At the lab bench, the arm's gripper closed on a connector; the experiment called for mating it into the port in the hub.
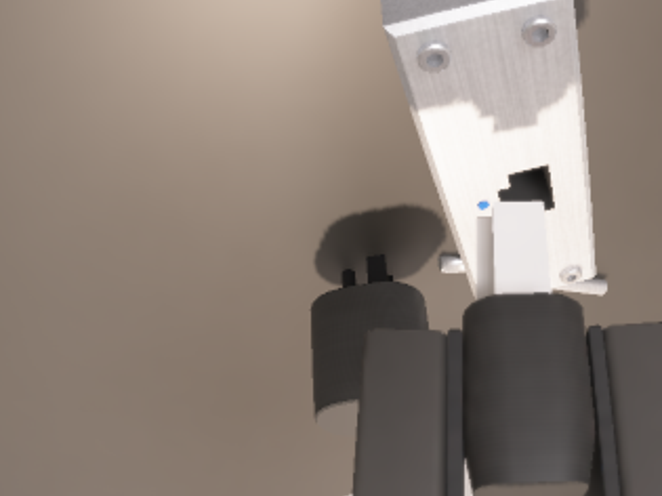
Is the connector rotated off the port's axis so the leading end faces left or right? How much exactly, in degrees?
9.2° right

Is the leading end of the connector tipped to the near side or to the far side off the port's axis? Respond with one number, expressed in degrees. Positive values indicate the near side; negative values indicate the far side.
+0.8

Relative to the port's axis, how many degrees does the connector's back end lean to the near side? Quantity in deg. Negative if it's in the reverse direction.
-0.8

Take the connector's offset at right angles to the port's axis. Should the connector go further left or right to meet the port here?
right

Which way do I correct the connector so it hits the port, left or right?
right

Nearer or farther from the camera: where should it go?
farther

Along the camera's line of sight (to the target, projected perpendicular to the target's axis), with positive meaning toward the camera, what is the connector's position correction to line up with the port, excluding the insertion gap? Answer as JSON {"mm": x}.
{"mm": -14.9}

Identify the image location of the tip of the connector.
(516, 226)

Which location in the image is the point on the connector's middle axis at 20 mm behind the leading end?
(523, 361)

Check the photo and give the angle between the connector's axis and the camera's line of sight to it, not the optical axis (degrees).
55.1

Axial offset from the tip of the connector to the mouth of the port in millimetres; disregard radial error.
16.9 mm

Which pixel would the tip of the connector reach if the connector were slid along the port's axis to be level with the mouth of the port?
(493, 139)
